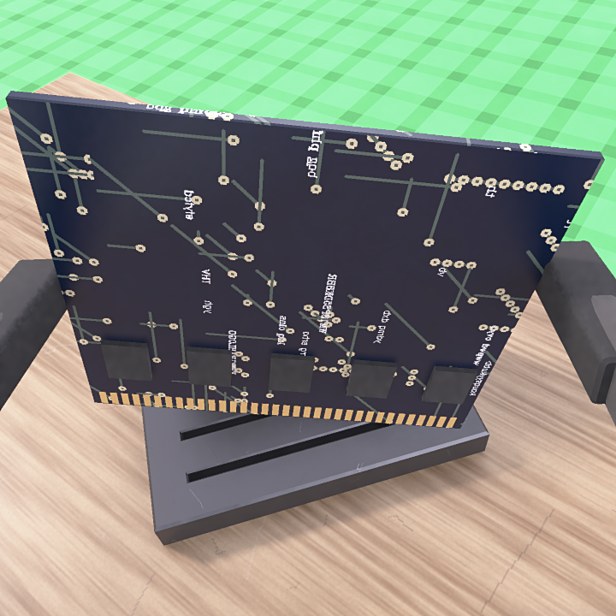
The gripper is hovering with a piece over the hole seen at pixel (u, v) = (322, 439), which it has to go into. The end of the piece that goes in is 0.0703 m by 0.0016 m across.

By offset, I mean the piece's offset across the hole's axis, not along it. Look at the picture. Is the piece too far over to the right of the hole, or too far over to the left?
left
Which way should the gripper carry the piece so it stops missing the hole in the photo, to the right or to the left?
It should carry it to the right.
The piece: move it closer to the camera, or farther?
Farther
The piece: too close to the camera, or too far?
Too close
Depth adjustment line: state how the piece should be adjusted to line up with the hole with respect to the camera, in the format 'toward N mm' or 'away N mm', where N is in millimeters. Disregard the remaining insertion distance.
away 16 mm
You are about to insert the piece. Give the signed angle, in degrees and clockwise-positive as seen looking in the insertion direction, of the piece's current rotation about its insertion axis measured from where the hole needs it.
+17°
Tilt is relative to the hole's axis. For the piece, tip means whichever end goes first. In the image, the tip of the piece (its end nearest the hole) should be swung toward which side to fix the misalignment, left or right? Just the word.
right
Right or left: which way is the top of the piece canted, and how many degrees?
Right, 10 degrees
